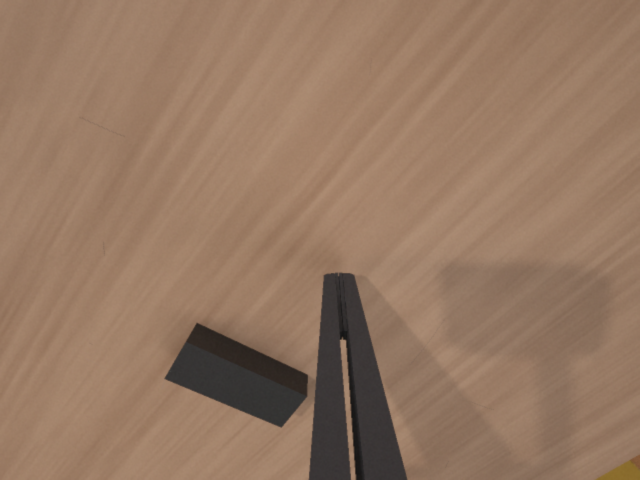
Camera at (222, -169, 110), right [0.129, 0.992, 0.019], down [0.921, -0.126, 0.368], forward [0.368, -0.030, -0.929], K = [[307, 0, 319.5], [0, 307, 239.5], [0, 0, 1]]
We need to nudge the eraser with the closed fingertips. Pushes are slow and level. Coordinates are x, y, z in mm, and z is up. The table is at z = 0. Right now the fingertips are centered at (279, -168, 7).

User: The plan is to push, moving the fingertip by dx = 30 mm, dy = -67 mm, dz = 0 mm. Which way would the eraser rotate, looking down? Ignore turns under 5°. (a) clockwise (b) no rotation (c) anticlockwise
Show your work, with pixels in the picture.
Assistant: The push goes from (338, 277) to (190, 358).
In the picture, it goes mostly left.
The center of mass is at (240, 376).
The push's line passes above the center of mass.
Pushing left, above the center of mass, turns it counterclockwise.
Answer: c
